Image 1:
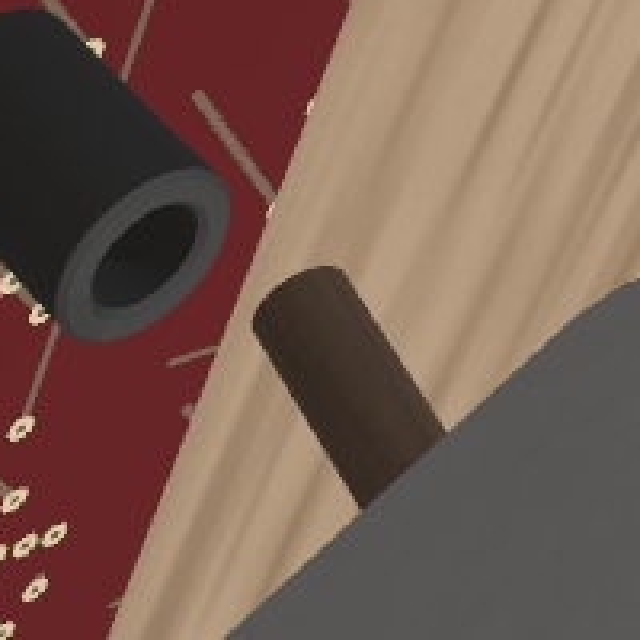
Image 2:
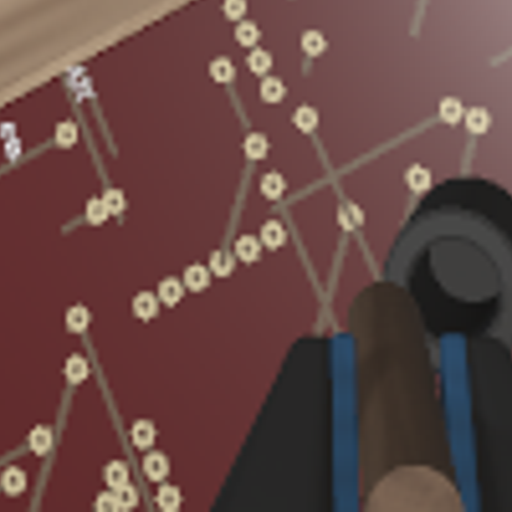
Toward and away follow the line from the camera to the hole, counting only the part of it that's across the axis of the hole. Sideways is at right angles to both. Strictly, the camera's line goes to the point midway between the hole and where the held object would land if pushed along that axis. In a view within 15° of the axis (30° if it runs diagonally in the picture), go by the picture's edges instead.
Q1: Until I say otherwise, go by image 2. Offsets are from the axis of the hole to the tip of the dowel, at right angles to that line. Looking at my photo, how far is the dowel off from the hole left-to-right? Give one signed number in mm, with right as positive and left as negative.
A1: -4 mm

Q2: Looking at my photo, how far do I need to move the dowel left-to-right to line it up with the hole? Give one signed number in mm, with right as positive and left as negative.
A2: +4 mm

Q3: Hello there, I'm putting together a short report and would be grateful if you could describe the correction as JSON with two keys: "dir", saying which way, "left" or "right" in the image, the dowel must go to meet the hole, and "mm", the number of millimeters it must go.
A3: {"dir": "right", "mm": 4}

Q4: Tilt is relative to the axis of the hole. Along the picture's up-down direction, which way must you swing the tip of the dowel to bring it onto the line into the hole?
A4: Downward

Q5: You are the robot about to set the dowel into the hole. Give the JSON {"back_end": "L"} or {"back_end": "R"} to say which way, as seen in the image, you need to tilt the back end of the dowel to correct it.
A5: {"back_end": "L"}

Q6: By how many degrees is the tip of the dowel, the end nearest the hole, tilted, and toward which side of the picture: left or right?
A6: 10.5° to the left

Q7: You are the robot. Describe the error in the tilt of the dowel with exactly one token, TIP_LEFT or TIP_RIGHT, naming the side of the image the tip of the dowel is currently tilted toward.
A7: TIP_LEFT
